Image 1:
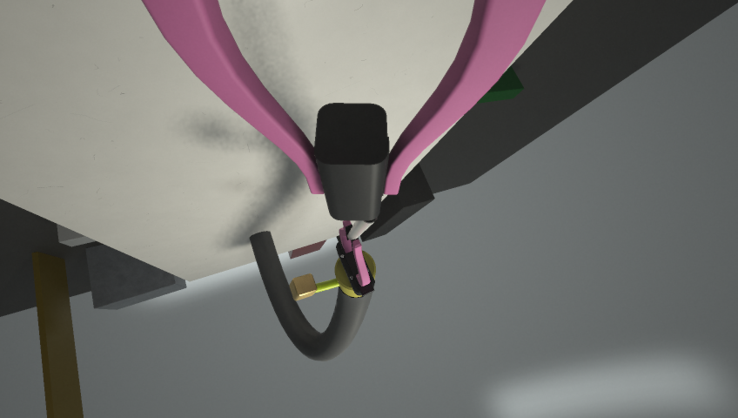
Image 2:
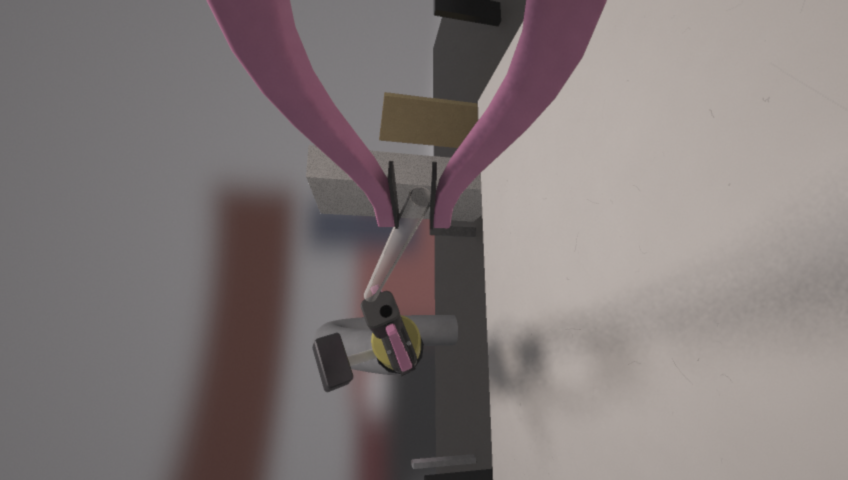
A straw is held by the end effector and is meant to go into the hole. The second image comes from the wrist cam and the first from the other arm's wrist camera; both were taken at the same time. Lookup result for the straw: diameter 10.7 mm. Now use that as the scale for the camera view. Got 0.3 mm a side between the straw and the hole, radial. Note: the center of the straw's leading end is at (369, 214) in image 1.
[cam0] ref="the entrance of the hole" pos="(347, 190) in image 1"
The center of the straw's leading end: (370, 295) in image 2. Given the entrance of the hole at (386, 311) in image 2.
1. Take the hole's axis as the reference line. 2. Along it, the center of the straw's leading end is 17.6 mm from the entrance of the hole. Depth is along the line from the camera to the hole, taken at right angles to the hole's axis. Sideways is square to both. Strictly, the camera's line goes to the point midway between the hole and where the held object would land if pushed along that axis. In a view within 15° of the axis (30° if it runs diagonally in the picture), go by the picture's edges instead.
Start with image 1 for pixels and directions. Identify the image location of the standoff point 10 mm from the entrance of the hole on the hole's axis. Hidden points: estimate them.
(348, 198)
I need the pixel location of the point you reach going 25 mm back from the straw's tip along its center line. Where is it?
(364, 220)
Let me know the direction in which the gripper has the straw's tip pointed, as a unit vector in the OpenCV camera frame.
[0.13, -0.18, -0.98]
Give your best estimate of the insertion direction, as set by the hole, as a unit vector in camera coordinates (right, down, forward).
[0.02, -0.43, -0.90]
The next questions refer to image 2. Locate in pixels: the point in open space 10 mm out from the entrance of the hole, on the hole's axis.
(384, 308)
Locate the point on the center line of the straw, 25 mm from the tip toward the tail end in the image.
(375, 286)
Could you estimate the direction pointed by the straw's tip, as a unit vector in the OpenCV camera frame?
[-0.28, 0.43, 0.86]
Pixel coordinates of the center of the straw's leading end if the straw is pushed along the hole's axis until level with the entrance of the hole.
(373, 301)
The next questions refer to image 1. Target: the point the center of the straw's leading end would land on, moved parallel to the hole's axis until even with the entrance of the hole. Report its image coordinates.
(370, 201)
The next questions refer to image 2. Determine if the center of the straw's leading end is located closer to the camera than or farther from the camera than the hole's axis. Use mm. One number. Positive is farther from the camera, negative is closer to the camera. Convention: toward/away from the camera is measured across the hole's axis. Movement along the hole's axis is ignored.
12.8
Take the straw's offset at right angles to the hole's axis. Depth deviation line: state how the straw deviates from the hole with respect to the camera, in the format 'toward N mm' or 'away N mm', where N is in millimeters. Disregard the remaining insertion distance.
away 12.8 mm
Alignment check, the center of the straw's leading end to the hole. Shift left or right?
Right
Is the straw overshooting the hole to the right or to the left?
left
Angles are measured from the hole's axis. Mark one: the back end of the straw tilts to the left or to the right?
right
